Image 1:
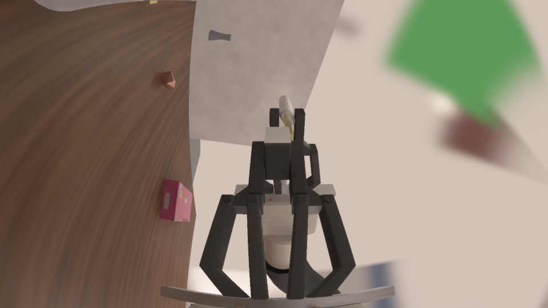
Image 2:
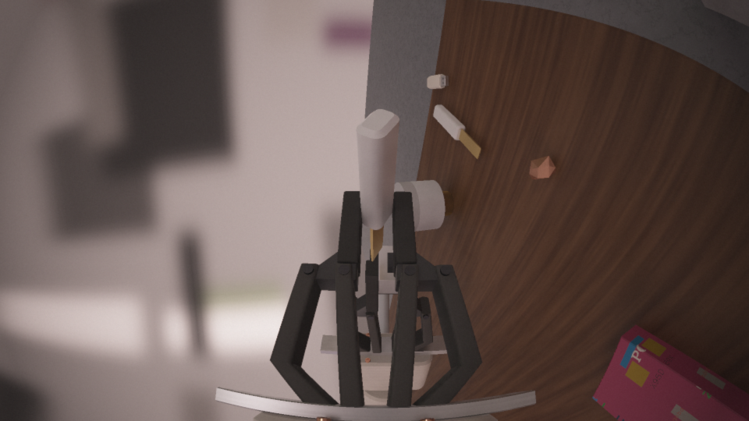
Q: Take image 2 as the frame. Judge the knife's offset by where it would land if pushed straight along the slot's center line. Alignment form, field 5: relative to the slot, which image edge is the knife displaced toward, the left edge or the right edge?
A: Left edge
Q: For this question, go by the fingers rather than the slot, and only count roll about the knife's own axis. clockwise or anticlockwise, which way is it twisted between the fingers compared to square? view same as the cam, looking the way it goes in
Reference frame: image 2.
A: clockwise
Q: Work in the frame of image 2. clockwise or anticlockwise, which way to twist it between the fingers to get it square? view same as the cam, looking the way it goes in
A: anticlockwise
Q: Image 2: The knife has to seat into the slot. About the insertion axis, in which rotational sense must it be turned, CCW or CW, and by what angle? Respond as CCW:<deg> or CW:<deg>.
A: CCW:29
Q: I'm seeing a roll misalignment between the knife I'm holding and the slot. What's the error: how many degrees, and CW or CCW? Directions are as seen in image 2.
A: 29° CW
